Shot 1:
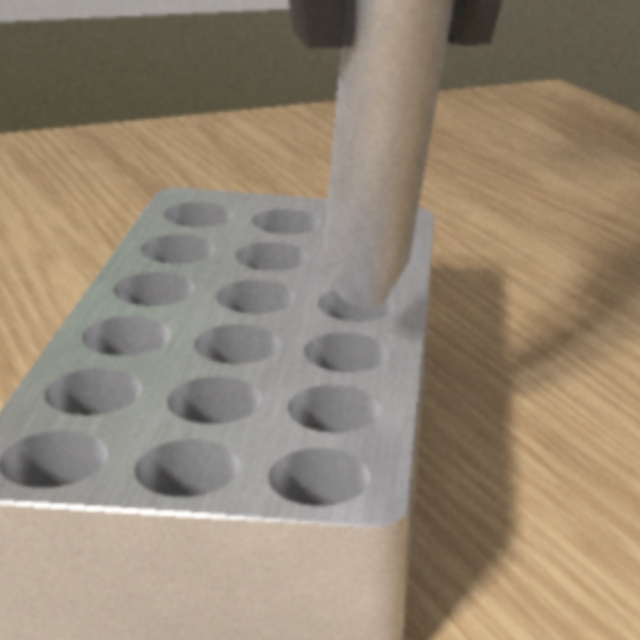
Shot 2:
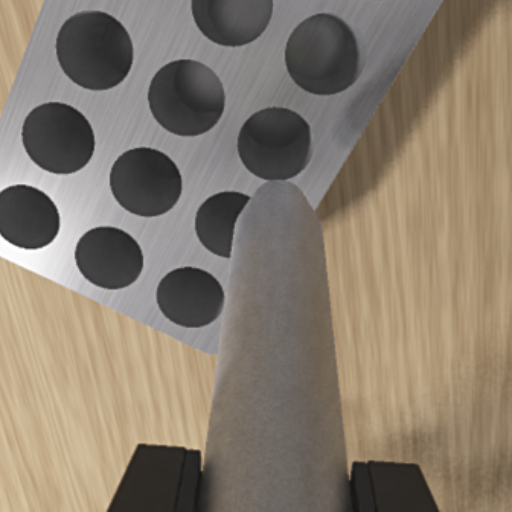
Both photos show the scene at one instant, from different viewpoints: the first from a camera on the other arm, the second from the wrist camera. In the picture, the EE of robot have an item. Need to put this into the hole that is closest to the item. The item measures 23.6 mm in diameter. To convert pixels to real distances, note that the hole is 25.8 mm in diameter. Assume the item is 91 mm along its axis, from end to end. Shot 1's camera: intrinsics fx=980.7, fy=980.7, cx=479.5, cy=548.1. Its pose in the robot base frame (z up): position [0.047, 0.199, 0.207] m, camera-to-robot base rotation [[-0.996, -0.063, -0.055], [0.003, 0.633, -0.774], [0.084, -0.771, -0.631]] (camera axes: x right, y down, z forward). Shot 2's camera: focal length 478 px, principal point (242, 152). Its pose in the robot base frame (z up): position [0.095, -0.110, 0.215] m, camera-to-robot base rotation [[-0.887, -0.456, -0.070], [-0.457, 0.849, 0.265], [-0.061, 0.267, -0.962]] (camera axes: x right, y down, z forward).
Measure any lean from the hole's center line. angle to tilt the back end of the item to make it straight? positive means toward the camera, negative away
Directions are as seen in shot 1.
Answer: -15°
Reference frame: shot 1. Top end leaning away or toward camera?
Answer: toward
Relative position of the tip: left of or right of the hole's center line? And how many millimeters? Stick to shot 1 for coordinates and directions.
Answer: Right, 4.8 mm
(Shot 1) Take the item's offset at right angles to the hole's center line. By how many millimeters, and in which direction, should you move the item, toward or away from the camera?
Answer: 9.3 mm away from the camera
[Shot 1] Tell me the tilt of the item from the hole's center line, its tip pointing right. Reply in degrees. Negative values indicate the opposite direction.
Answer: -5
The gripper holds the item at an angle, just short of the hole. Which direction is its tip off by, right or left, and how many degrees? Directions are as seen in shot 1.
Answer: Left, 5 degrees
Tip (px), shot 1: (362, 290)
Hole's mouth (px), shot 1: (346, 351)
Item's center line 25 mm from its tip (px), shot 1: (371, 216)
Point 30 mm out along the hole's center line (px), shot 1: (345, 258)
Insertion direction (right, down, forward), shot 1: [-0.08, 0.77, 0.63]
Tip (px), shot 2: (278, 200)
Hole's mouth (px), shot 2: (275, 144)
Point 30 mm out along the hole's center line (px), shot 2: (276, 172)
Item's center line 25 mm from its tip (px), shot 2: (277, 262)
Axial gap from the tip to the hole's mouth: 24.9 mm
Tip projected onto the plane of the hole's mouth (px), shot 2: (277, 174)
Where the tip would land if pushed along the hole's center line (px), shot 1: (361, 366)
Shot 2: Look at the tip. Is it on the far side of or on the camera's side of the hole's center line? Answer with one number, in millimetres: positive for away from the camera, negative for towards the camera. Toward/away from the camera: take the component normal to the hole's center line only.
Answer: 10.4
